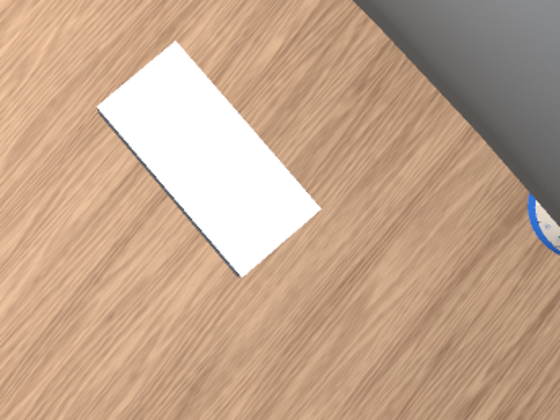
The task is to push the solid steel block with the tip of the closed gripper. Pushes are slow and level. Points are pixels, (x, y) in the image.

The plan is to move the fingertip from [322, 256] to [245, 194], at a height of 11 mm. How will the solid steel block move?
It slides along with almost no turn.
